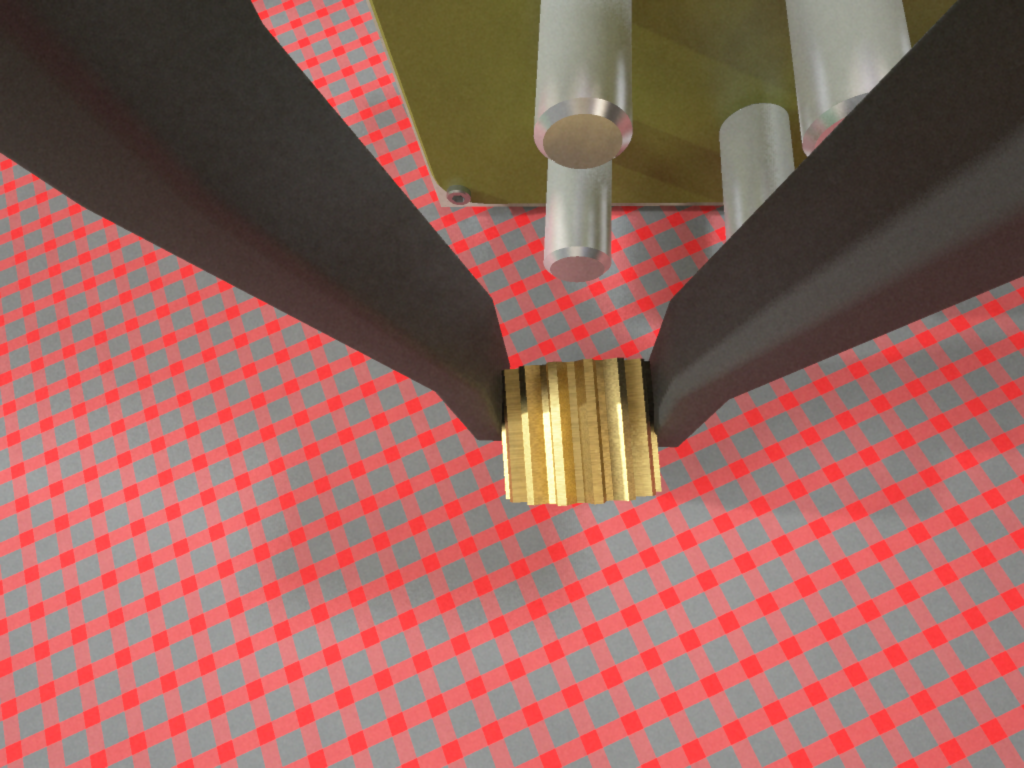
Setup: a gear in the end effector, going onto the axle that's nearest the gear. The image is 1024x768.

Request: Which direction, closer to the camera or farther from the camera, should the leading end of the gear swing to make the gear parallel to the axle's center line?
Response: farther
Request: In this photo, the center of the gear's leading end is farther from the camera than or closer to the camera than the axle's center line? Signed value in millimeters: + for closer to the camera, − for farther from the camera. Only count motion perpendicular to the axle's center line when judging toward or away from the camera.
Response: -3.1
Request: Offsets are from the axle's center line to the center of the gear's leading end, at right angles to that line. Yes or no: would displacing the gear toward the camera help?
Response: Yes
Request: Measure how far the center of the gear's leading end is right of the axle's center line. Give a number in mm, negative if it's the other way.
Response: -0.3
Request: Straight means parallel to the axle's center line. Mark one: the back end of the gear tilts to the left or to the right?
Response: right
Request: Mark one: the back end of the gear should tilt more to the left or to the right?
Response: left
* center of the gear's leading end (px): (573, 368)
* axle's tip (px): (577, 269)
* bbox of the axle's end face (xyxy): [550, 256, 604, 282]
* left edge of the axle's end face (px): (550, 269)
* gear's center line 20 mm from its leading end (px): (581, 481)
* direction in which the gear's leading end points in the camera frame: [-0.07, -0.99, 0.09]
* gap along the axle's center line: 17.9 mm
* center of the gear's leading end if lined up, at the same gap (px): (574, 362)
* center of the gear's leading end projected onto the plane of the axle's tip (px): (575, 277)
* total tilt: 14 degrees
